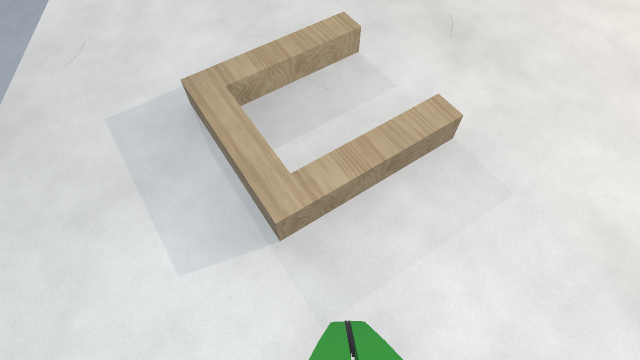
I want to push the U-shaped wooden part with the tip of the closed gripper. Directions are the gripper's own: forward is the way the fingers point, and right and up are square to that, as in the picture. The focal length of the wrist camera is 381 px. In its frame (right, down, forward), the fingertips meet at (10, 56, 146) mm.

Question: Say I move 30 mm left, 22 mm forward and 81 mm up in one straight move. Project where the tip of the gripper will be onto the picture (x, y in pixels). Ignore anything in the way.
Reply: (267, 114)

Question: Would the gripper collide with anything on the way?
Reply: No.

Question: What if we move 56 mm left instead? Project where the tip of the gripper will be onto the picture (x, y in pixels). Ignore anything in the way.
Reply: (200, 328)

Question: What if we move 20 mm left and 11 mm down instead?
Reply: (297, 353)
